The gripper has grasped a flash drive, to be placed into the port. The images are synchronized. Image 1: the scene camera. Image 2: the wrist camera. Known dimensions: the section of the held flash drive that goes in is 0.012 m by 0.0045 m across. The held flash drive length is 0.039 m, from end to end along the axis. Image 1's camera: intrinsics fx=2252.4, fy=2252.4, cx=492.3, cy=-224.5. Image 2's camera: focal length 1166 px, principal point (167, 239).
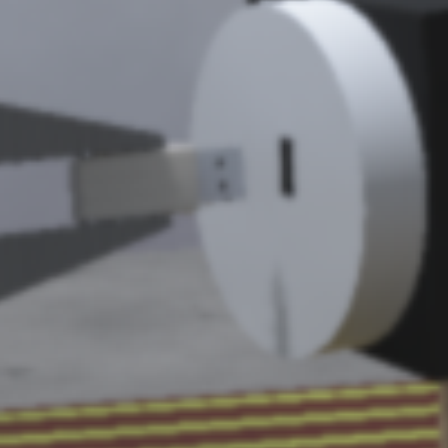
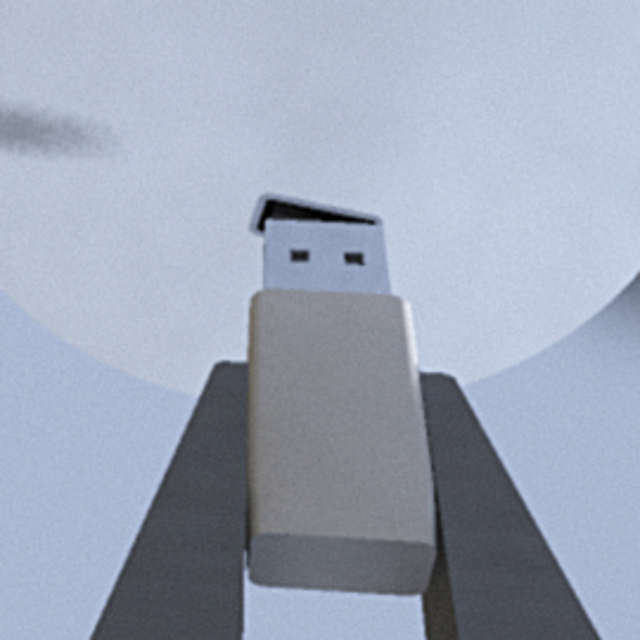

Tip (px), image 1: (240, 172)
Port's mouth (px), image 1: (286, 167)
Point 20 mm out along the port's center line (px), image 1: (208, 177)
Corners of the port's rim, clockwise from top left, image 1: (280, 138), (292, 141), (293, 196), (281, 193)
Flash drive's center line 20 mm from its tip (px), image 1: (159, 181)
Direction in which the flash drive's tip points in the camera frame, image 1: [0.86, -0.01, 0.52]
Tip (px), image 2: (322, 237)
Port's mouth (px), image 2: (315, 225)
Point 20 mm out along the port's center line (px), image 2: (315, 361)
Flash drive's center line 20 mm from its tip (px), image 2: (330, 379)
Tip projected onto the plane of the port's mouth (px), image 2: (322, 183)
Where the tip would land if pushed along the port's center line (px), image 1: (273, 167)

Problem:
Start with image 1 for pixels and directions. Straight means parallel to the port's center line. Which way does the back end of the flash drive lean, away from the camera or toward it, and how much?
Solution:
Away from the camera, 4 degrees.

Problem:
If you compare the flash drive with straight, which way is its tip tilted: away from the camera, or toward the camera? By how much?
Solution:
Toward the camera, 4 degrees

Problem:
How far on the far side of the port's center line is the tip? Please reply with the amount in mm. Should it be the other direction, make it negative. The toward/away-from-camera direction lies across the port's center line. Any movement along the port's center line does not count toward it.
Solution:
6

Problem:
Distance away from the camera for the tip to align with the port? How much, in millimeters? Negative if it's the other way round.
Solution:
-6

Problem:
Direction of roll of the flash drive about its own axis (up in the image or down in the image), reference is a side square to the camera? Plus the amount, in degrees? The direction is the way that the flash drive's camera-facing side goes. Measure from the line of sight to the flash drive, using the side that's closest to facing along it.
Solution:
Can't tell exactly from this view: somewhere between 24° up and 16° down. A closer look or another angle would help.

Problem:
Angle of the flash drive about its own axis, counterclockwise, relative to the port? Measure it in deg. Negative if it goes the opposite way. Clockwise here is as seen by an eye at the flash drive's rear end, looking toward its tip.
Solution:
11

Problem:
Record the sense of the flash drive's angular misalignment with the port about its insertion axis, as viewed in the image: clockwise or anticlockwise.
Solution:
anticlockwise

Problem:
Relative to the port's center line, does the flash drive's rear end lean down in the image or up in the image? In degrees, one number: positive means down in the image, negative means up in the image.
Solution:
-1
